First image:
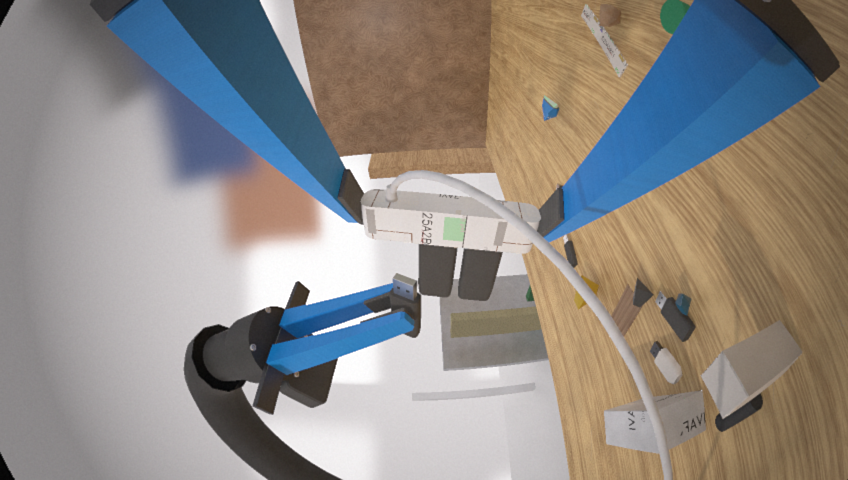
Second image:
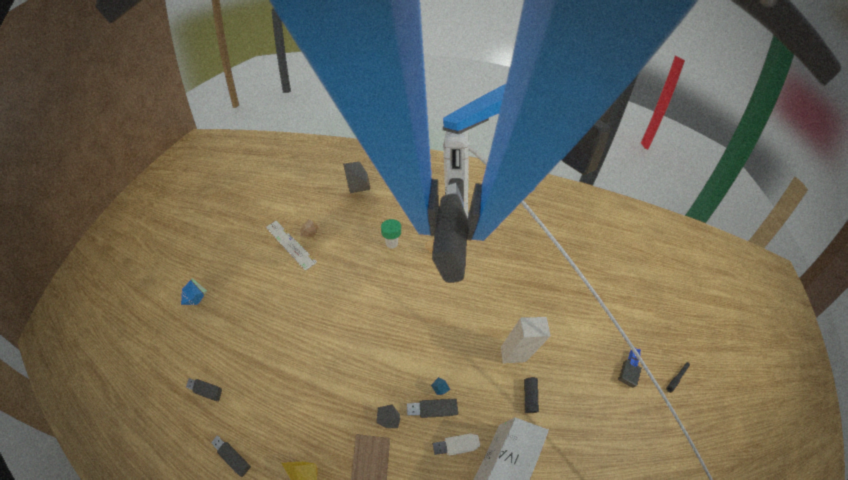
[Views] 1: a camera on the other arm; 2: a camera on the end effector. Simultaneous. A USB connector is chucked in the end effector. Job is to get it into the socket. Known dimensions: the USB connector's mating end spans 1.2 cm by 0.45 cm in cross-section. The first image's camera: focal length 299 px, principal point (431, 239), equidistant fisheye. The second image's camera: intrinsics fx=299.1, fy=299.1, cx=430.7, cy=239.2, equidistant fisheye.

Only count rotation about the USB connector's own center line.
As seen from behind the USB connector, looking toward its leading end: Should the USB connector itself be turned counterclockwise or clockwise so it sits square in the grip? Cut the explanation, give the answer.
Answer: clockwise
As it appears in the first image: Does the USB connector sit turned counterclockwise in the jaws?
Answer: no
